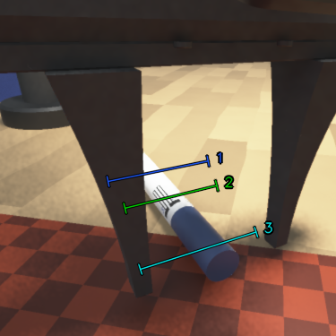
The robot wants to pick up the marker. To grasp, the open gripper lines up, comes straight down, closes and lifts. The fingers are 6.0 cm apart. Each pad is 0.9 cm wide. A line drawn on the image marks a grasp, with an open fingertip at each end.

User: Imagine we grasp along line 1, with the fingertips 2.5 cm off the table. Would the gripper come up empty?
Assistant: Yes.
